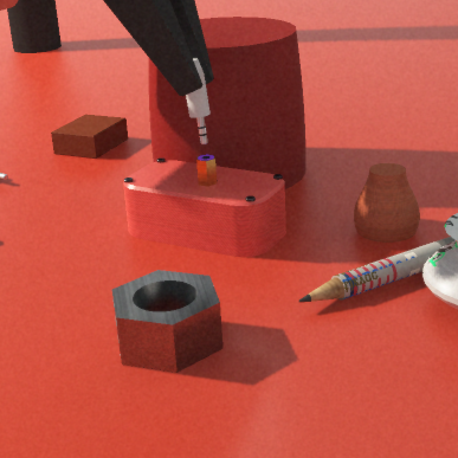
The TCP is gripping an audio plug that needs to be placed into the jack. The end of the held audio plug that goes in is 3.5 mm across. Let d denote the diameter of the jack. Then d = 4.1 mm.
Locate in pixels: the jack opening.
(205, 157)
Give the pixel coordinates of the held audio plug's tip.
(204, 143)
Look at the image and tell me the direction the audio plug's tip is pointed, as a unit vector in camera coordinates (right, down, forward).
[0.13, 0.93, 0.35]
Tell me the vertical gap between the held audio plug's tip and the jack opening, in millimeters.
7 mm
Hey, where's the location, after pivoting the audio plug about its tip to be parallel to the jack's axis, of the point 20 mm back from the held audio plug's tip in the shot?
(201, 102)
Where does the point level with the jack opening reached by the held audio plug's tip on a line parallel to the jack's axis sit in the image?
(205, 157)
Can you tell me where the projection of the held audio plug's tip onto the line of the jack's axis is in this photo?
(205, 143)
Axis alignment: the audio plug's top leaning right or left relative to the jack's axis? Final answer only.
left
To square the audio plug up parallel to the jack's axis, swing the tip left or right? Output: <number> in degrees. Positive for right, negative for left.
-5
